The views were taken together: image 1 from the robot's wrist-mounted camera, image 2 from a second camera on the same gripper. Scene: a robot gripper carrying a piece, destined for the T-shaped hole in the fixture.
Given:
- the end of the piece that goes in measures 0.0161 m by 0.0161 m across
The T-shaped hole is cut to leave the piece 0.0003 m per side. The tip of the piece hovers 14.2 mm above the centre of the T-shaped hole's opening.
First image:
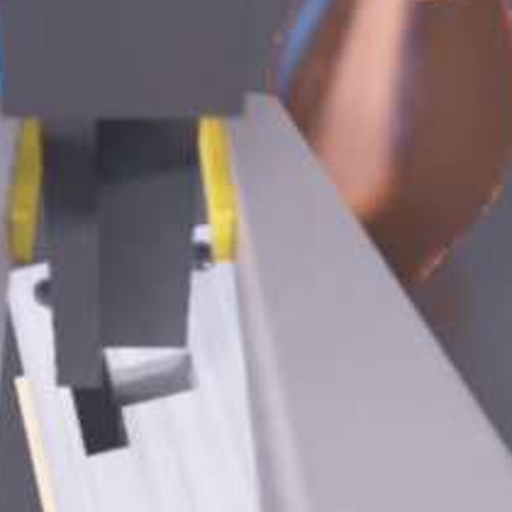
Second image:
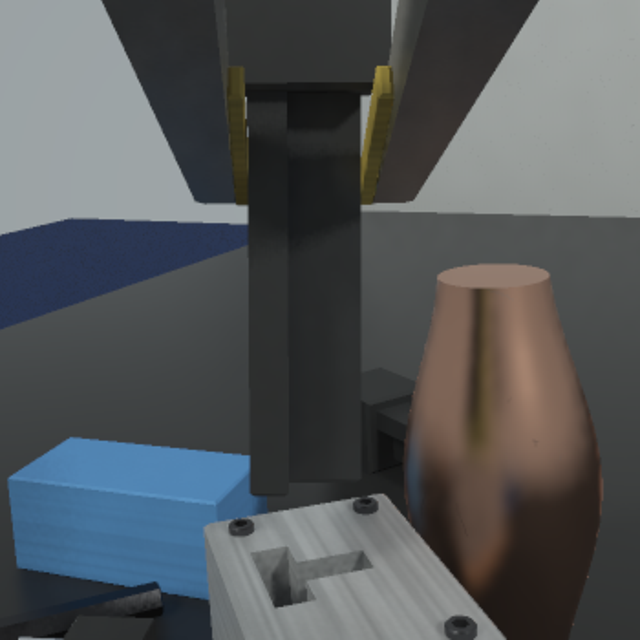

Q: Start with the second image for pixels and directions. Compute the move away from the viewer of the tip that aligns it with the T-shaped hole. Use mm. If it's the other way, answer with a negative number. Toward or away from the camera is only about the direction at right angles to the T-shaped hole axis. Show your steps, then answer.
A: The second image: tip at (305, 478), T-shaped hole at (315, 568)
The first image: tip at (122, 333), T-shaped hole at (133, 384)
Let g be the gap along the axis, d the offset away from the second image's camera, and s the offset to the right in the second image
s ≈ -0.6 mm
In the second image it looks 12.6 mm out along the axis: 0.88 g + 0.48 d = 12.6
In the first image it looks 6.4 mm out along the axis: 0.42 g + 0.9 d - 0.12 s = 6.4
Solving: g = 14.1 mm, d = 0.5 mm
Answer: -0.5
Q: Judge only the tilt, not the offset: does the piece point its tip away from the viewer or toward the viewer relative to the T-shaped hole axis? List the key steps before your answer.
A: If it were straight, the piece would be seen about 66° from end-on
It's seen about 70° from end-on
Its tail end leans 70 - 66 = 4° away from the viewer, so its tip points toward the viewer
Answer: Toward
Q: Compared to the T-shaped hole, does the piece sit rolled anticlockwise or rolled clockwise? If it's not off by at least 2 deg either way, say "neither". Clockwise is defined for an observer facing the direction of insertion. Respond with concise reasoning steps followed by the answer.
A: Across its tip, its midline runs from (255, 478) to (354, 477)
Matched to the T-shaped hole, that would run from (256, 482) to (352, 473)
So it's rolled about 13° clockwise
Answer: Clockwise
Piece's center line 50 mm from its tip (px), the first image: (121, 77)
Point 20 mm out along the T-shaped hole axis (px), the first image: (124, 314)
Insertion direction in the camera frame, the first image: [0.07, 0.56, 0.82]
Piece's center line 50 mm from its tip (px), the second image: (304, 140)
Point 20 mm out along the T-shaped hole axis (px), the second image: (307, 441)
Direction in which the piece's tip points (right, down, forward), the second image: [0.01, 1.00, 0.06]
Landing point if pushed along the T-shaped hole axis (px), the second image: (311, 567)
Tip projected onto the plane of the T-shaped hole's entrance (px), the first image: (128, 381)
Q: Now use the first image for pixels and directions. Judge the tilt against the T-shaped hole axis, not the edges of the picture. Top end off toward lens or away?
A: away
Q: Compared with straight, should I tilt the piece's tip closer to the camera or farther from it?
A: Farther from the camera.
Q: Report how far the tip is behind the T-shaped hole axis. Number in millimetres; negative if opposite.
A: 0.5
